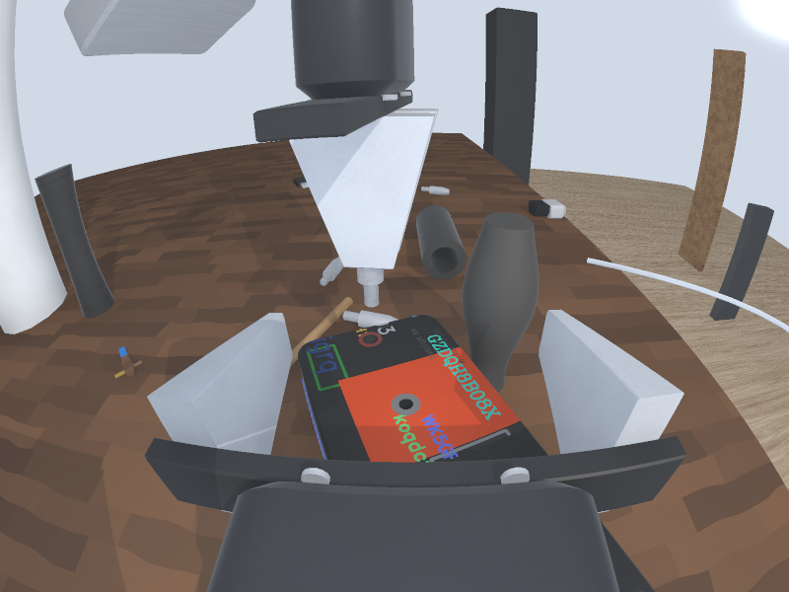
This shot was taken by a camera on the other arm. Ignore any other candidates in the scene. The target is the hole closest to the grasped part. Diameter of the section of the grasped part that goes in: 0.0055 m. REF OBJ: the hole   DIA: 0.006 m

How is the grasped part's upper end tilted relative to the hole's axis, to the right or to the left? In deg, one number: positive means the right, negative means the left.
1
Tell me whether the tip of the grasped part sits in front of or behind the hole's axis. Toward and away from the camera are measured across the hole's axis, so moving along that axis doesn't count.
behind
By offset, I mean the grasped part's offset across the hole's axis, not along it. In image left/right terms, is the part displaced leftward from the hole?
No
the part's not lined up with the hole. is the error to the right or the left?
to the right
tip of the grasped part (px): (371, 305)
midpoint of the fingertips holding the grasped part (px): (373, 258)
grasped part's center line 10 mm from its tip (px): (370, 281)
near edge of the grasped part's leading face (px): (372, 307)
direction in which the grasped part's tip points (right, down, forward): [0.02, 0.86, 0.51]
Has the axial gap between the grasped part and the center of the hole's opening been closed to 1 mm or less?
no
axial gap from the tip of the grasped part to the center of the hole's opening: 13 mm
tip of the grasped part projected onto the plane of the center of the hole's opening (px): (373, 331)
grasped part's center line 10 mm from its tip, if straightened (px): (370, 282)
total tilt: 2°
